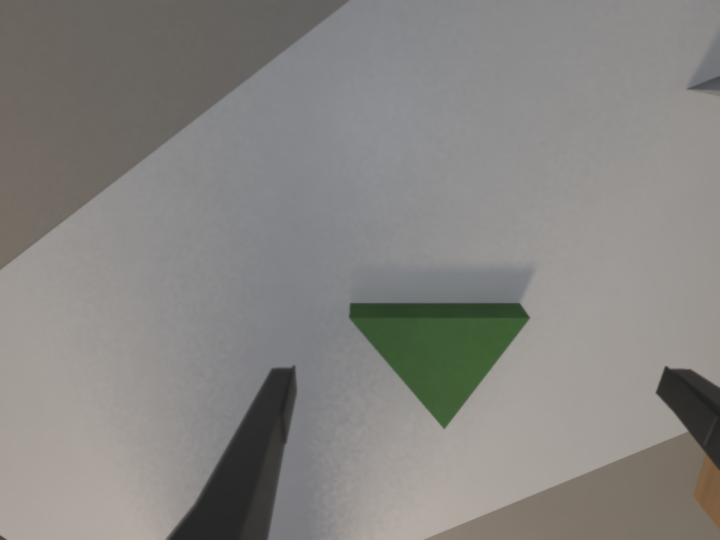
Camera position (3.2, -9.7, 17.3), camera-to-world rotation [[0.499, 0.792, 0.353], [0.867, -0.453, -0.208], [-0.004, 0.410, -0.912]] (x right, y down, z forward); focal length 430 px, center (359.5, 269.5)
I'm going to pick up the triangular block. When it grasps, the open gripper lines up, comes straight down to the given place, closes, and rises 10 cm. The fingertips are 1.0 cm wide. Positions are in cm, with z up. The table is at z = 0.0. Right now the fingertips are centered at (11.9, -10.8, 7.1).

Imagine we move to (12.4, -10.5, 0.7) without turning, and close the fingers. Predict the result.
The fingers miss it, and close on air.
